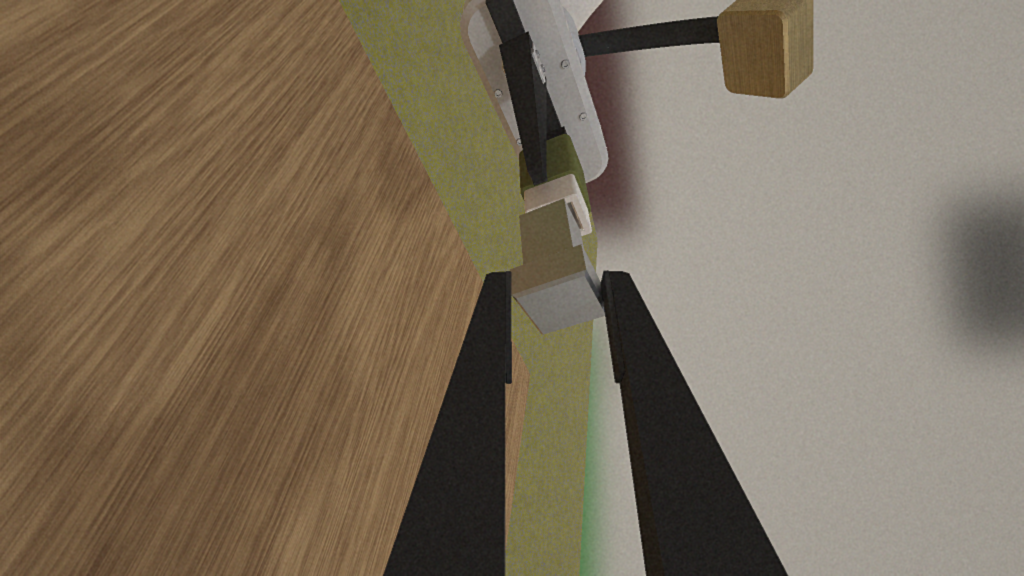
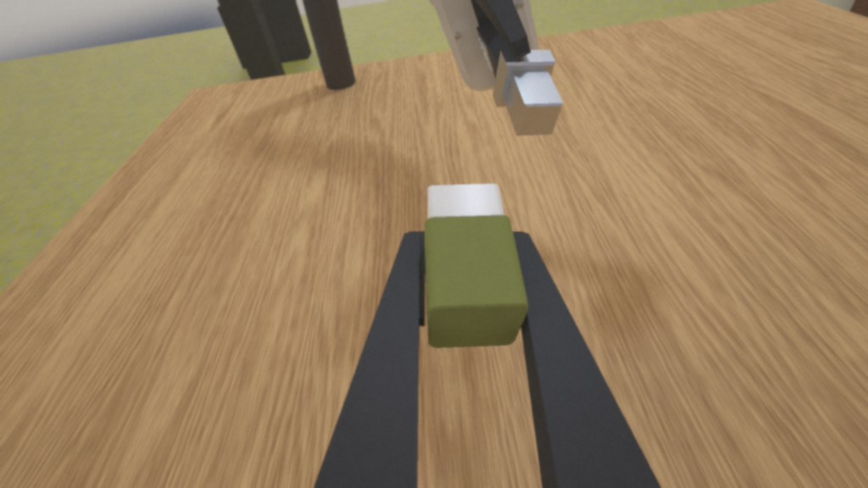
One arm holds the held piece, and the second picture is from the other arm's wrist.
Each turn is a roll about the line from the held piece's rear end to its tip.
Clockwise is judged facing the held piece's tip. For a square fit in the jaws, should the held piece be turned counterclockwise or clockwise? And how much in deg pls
24.9 deg counterclockwise

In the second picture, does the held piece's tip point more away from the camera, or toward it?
toward

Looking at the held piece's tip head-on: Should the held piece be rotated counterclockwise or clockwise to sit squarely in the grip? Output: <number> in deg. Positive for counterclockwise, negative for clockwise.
24.9
